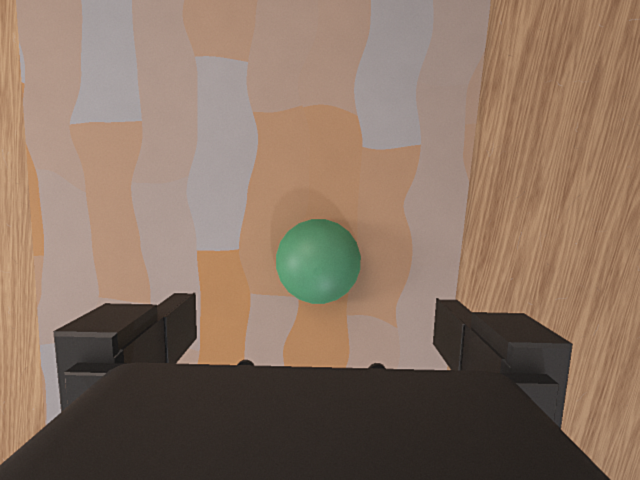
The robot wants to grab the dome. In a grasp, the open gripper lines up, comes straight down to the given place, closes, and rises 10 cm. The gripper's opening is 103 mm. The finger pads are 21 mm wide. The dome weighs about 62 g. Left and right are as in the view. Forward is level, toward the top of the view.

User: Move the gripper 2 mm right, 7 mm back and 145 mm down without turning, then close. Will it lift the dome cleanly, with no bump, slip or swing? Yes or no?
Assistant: Yes
